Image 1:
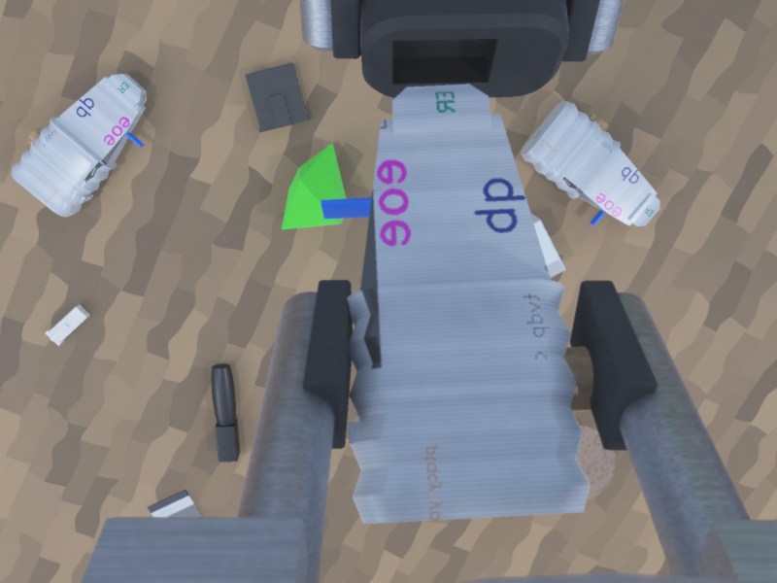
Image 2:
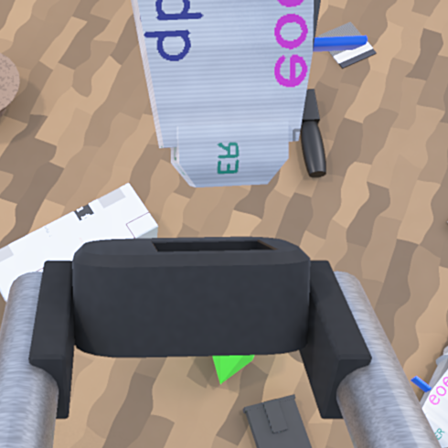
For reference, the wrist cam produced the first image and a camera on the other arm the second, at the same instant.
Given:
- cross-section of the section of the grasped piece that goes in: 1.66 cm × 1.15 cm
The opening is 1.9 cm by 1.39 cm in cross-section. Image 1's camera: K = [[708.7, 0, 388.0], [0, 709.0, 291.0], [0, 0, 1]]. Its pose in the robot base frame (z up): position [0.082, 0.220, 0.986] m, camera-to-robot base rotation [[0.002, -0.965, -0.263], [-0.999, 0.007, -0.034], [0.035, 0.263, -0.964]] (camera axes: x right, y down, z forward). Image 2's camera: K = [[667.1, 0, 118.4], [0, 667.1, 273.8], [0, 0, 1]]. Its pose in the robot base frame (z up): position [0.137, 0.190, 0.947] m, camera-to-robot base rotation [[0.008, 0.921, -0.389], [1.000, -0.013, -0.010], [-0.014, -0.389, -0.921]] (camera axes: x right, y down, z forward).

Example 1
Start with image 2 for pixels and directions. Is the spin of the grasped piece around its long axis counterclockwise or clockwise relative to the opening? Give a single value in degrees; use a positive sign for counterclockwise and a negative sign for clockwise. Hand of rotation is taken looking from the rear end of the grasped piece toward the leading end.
0.0
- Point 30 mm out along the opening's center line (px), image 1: x=449, y=206
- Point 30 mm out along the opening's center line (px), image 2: x=212, y=62
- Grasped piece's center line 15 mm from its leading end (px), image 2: x=225, y=88
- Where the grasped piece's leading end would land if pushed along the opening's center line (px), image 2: x=226, y=248
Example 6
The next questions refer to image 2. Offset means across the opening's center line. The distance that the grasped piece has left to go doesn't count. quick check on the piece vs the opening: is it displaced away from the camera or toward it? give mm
toward the camera, 4 mm
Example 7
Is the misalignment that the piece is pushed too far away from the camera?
No
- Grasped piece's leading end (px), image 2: x=227, y=184
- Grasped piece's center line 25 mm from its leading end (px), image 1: x=447, y=224
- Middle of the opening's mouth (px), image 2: x=211, y=245
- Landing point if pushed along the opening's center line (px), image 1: x=434, y=49
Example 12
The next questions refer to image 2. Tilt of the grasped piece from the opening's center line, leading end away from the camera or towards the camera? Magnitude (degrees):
0.3 degrees away
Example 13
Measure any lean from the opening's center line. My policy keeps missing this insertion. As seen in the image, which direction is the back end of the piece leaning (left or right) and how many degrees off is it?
Left, 1.9 degrees
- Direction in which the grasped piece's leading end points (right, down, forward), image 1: [-0.05, -0.95, 0.30]
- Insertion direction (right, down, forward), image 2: [0.01, 0.99, 0.17]
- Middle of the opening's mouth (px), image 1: x=442, y=63
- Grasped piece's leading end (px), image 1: x=436, y=97
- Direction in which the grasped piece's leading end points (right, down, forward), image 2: [0.05, 0.98, 0.17]
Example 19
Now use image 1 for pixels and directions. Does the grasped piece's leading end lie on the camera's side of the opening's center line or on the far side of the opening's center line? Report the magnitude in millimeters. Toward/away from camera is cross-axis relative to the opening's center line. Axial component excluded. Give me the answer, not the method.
5 mm to the camera's side
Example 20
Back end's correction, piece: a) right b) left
b
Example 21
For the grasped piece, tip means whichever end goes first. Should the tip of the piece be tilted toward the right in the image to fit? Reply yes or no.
yes
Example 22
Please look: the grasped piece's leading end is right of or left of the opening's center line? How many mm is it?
1 mm left
